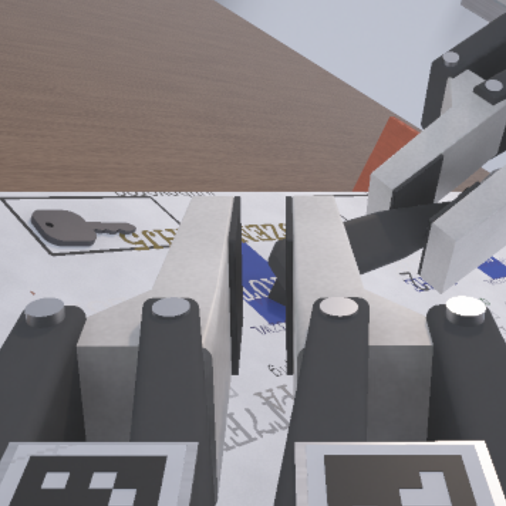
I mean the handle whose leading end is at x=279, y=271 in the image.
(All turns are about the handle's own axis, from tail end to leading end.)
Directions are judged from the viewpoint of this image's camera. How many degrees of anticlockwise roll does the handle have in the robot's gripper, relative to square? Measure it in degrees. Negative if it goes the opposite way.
-16
